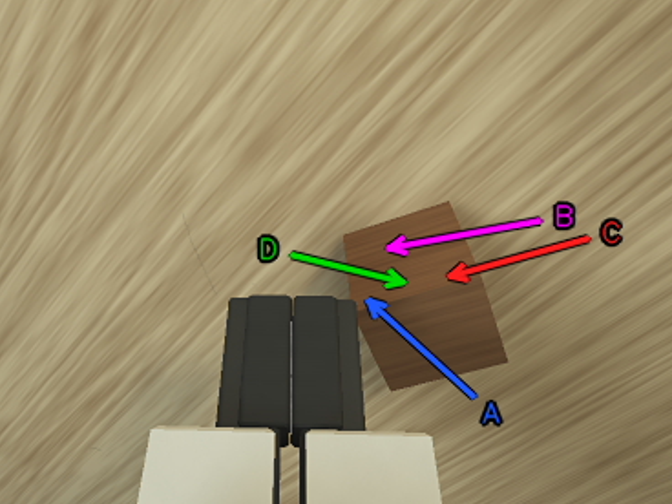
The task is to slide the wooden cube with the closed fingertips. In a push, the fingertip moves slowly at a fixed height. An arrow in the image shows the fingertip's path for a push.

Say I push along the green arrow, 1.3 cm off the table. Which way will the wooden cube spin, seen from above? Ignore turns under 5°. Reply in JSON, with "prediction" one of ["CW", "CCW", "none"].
{"prediction": "CW"}
